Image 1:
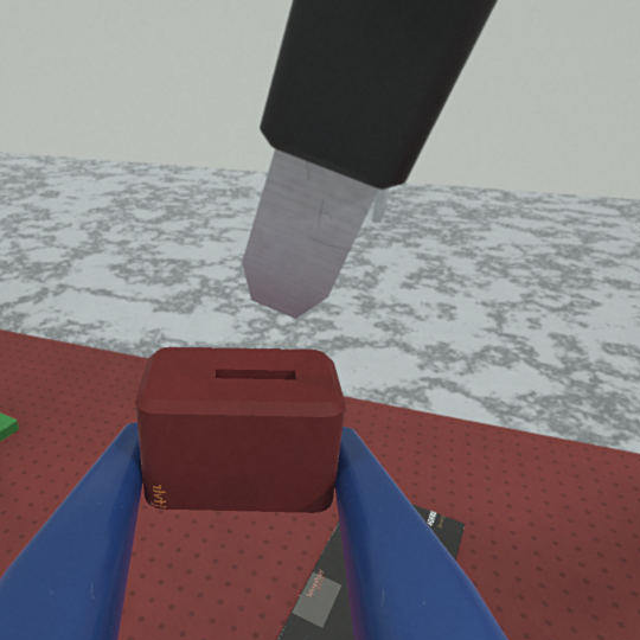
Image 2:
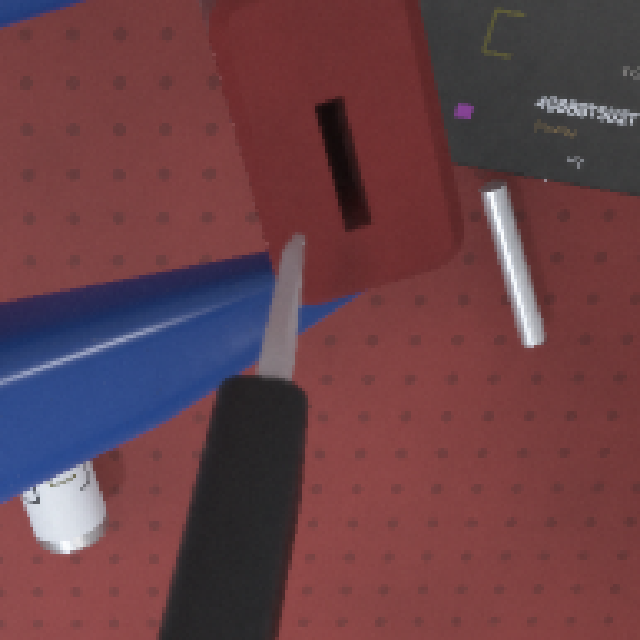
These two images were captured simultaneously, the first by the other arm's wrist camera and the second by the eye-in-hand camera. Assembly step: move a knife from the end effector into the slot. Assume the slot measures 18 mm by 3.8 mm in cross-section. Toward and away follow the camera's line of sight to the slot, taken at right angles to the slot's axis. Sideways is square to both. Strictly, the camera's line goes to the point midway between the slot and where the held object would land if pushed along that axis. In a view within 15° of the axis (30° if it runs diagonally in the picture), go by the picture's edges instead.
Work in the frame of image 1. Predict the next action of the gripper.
Swing the knife's rear end 13 degrees left and 17 degrees to the far side, pivoting on its leading end. Roll it 17 degrees counterclockwise, as seen from its rear end. Move the knife 3 mm left and 9 mm to the far side. Then push it straight in.
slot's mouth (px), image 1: [255, 374]
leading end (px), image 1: [274, 307]
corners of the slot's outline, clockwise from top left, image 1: [216, 369], [295, 370], [296, 379], [215, 378]
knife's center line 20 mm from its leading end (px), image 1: [307, 220]
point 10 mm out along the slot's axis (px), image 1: [257, 334]
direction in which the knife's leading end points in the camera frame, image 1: [-0.21, 0.67, 0.72]
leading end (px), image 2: [297, 265]
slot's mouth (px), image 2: [344, 165]
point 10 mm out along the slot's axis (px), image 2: [355, 190]
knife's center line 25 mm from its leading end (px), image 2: [269, 404]
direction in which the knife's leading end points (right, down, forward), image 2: [0.22, -0.75, 0.63]
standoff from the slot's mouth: 21 mm
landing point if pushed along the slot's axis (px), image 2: [279, 207]
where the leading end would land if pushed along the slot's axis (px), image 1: [269, 399]
